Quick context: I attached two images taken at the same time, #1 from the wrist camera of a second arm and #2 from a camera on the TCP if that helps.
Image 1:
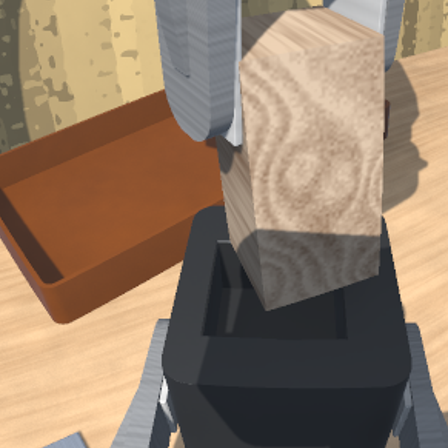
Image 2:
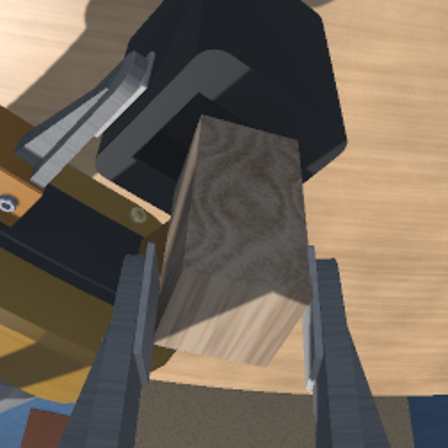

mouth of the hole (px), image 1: [276, 286]
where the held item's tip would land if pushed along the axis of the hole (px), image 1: [300, 271]
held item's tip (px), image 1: [300, 257]
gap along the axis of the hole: 3 mm
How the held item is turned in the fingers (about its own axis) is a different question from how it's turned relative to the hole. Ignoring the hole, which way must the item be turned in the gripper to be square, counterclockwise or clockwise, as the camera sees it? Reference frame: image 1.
It must be turned counterclockwise in the gripper.
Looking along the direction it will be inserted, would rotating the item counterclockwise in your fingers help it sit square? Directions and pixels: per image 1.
Yes
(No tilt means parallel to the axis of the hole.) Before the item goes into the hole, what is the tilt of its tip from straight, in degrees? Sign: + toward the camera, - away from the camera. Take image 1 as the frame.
+4°
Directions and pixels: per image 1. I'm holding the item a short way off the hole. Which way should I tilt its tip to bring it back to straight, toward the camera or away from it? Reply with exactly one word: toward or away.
away
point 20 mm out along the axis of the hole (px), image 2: [201, 243]
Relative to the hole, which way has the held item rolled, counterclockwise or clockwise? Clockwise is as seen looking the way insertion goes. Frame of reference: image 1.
counterclockwise
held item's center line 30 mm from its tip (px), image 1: [288, 58]
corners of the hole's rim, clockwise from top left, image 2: [133, 157], [199, 93], [285, 149], [216, 205]
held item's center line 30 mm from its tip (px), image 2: [229, 302]
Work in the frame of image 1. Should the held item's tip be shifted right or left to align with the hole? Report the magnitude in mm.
left, 3 mm
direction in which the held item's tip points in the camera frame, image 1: [0.07, 0.91, 0.40]
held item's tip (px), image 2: [234, 165]
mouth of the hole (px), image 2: [208, 154]
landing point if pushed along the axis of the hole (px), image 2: [235, 153]
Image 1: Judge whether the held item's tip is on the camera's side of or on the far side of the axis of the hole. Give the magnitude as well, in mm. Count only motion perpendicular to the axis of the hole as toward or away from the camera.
far side, 3 mm
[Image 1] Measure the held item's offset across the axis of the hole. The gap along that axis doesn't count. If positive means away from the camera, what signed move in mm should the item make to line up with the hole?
-3 mm
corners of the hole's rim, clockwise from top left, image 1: [218, 241], [337, 243], [345, 337], [202, 334]
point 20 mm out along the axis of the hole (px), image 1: [275, 172]
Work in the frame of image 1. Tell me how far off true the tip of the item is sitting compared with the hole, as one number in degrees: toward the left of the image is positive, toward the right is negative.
-4°
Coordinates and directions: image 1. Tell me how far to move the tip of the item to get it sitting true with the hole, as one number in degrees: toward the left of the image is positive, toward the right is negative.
4°
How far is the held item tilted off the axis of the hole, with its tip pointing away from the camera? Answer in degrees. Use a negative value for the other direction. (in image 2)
6
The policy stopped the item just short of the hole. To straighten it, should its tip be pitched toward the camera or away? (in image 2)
Its tip should be pitched toward the camera.
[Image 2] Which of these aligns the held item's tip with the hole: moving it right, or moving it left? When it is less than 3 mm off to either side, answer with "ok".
left
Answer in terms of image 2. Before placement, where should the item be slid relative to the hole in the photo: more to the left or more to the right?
It should be slid more to the left.
